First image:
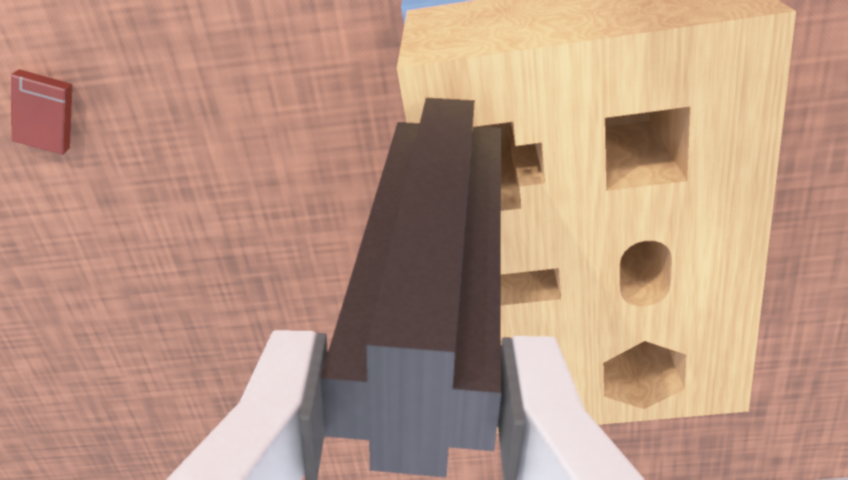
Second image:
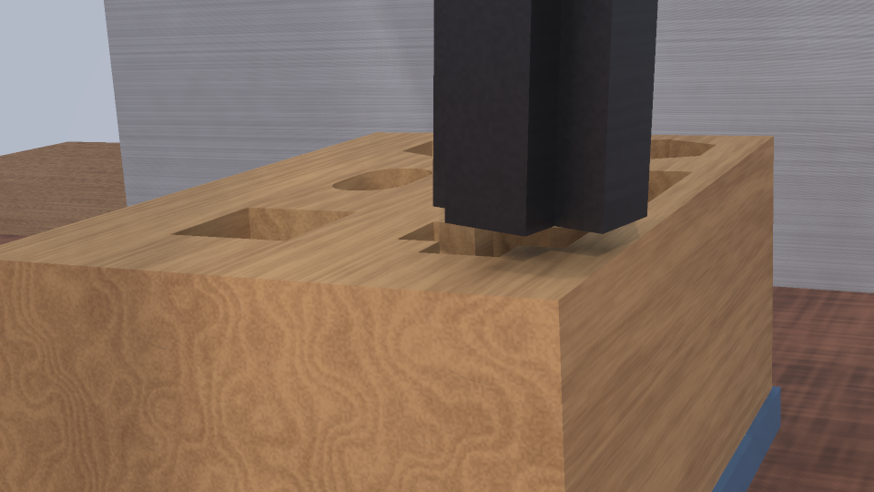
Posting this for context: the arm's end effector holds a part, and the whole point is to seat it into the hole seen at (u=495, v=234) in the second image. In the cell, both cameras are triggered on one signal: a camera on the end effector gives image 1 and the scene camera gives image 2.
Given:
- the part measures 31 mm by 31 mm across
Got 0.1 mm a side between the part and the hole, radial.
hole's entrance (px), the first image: [494, 169]
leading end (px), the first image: [447, 146]
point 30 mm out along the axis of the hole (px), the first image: [500, 216]
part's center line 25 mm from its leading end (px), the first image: [442, 185]
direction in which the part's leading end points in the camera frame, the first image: [0.09, -0.54, 0.84]
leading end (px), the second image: [538, 211]
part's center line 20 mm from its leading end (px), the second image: [541, 85]
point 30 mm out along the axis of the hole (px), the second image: [487, 61]
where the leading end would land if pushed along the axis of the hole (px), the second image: [539, 255]
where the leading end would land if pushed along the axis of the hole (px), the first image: [447, 137]
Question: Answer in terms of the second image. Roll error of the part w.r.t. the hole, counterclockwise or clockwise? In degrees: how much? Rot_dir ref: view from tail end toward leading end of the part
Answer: 10° clockwise
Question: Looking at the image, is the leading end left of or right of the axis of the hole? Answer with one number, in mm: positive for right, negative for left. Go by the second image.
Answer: +7.3
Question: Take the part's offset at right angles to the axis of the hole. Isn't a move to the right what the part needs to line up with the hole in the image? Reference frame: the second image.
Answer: No
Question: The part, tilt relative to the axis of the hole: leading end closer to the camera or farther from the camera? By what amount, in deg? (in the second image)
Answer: 1° farther
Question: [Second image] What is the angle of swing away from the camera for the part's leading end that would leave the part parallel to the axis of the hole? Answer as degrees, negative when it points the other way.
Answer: -1
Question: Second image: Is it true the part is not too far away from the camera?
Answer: Yes
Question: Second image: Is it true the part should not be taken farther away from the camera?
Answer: No
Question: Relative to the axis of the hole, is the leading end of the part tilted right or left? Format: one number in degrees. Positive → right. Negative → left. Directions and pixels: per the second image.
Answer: -4
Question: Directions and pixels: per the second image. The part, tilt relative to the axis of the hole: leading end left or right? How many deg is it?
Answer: 4° left
